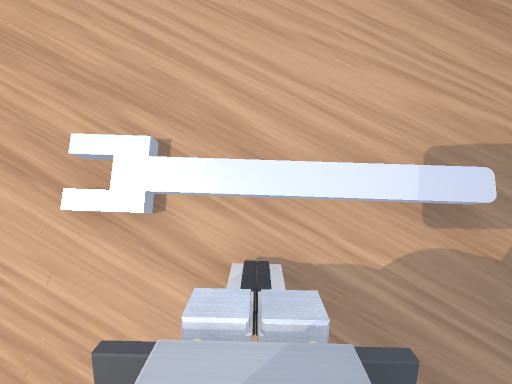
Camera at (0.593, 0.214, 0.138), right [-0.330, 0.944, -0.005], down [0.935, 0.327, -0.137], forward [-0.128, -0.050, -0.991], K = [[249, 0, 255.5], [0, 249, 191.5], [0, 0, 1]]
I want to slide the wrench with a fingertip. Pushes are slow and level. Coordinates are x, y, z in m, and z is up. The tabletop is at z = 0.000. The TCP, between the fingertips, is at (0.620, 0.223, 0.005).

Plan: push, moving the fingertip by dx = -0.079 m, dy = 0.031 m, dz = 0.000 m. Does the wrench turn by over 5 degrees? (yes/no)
yes

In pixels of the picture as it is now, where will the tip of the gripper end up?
(356, 158)

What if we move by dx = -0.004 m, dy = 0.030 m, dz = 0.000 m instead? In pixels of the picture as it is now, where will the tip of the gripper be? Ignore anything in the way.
(314, 292)

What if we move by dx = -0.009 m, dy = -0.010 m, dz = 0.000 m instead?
(244, 257)

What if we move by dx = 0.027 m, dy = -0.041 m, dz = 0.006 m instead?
(157, 308)

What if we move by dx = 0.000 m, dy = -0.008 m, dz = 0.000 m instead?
(241, 275)

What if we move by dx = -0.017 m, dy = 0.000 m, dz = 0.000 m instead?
(266, 248)

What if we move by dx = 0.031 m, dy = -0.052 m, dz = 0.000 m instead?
(139, 305)
